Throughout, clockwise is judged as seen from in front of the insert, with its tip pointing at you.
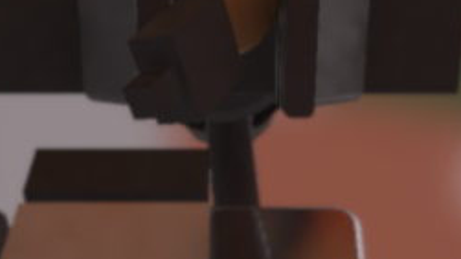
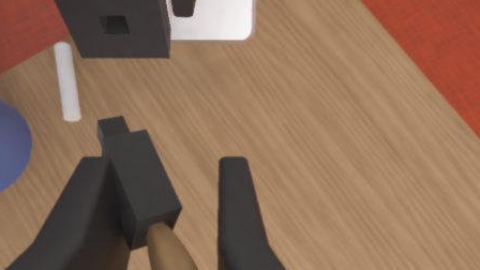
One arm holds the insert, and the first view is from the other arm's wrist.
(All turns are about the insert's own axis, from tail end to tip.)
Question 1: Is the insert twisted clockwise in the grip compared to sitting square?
No
